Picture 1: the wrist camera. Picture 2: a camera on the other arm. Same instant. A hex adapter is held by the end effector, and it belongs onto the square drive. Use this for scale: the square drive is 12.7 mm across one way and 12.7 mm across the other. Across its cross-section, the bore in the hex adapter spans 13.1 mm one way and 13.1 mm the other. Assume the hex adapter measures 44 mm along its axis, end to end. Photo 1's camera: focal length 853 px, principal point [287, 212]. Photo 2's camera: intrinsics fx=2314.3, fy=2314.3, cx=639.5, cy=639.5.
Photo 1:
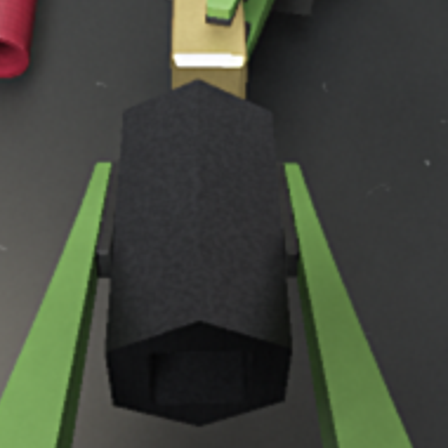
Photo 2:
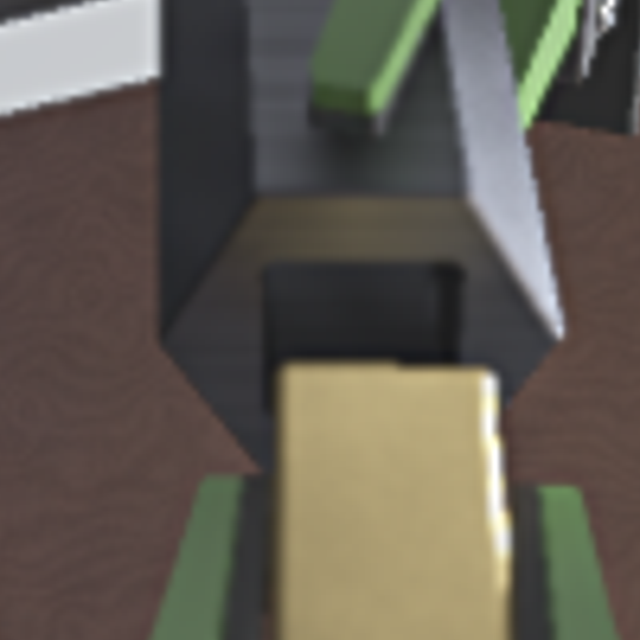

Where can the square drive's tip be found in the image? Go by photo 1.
[209, 89]
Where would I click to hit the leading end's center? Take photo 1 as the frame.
[198, 140]
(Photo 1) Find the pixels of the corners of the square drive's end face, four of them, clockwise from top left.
[177, 64], [241, 65], [238, 114], [178, 113]
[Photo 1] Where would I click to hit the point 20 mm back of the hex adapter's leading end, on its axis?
[198, 235]
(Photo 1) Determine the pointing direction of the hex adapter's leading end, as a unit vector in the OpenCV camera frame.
[-0.07, -0.75, 0.65]
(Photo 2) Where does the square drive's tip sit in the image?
[380, 439]
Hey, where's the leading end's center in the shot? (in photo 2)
[362, 341]
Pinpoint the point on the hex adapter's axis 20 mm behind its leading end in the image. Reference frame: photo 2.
[345, 168]
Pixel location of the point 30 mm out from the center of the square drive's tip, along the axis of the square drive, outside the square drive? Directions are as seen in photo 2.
[371, 164]
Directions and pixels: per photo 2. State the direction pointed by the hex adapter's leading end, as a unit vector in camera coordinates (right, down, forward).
[0.14, 0.71, -0.69]
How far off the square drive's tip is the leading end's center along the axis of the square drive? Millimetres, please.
12.2 mm
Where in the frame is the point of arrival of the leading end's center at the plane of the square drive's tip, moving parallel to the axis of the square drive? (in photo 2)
[365, 462]
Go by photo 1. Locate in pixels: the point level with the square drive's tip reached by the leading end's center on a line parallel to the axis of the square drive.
[198, 93]
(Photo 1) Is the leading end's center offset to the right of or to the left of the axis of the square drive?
left
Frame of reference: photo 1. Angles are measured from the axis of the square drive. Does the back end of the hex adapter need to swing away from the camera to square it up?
No
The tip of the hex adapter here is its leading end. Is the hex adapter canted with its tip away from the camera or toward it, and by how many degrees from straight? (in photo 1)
Tip toward the camera, 3°
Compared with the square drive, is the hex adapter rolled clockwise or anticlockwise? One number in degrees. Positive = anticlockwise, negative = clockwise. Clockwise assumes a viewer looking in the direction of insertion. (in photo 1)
0
